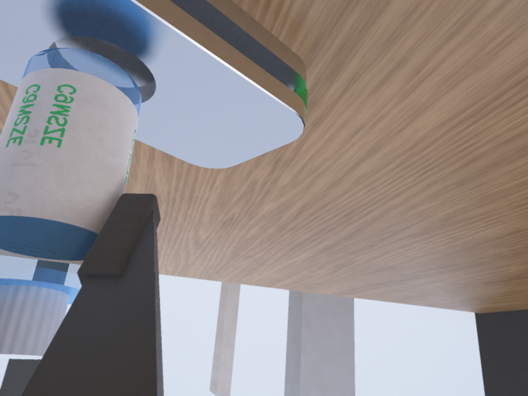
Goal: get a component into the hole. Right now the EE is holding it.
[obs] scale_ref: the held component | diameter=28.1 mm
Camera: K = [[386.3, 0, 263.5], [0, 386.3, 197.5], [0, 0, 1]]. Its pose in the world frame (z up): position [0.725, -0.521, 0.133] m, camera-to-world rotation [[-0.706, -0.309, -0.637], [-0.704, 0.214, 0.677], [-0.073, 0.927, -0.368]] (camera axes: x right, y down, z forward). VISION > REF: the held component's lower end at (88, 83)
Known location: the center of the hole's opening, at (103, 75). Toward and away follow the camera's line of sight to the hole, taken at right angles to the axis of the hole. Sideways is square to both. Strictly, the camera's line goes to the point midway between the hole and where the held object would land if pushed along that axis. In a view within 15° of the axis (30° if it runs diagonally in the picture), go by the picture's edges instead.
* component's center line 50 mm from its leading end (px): (38, 267)
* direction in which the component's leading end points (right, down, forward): [0.01, -0.90, 0.44]
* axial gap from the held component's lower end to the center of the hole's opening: 7.6 mm
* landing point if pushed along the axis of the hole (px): (94, 61)

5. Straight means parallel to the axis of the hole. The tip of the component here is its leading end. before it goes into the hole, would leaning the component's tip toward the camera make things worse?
no

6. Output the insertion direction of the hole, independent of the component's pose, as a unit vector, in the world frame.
[0.00, 0.00, -1.00]

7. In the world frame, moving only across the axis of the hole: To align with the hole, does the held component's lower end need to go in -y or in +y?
+y

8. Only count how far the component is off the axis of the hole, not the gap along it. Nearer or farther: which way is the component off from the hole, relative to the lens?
Nearer

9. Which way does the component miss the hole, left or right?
left

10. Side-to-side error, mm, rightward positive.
-3.1 mm

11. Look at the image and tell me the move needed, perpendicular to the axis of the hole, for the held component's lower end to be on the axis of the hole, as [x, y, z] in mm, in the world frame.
[-4.2, 3.8, 0.0]

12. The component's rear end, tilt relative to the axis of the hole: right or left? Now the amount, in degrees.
right, 1°
